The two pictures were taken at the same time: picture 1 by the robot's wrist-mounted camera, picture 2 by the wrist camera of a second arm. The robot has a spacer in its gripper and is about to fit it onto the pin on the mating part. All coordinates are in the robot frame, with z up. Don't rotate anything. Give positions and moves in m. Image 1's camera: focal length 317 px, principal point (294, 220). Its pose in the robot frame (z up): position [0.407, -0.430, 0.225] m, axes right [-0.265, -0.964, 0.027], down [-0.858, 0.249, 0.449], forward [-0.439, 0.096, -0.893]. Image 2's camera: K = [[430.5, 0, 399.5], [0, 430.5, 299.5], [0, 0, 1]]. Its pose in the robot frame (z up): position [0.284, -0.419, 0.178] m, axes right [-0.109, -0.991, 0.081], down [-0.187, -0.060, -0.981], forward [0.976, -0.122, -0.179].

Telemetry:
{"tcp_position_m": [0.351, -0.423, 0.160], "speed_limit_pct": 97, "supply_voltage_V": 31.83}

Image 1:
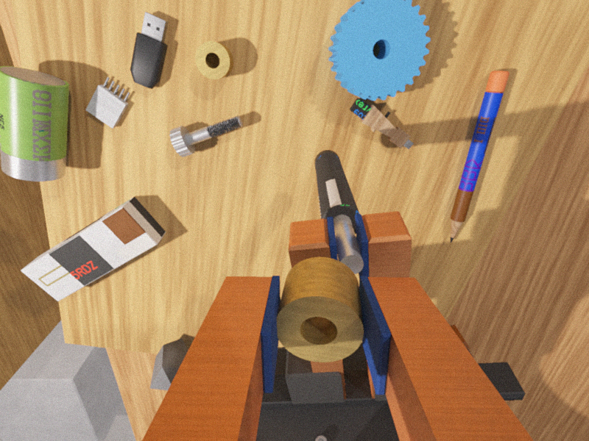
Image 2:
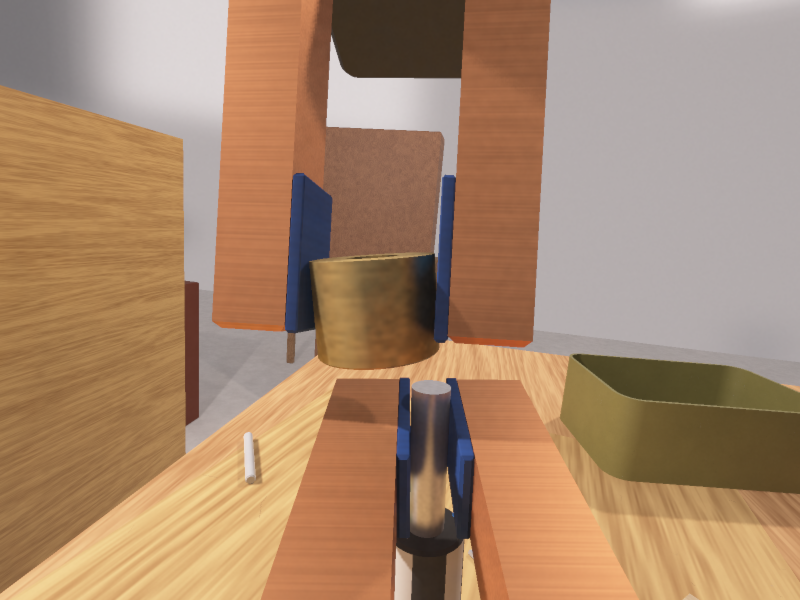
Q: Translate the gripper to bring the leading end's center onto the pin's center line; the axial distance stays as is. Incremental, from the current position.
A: [0.001, -0.009, 0.000]
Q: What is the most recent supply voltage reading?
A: 31.83 V
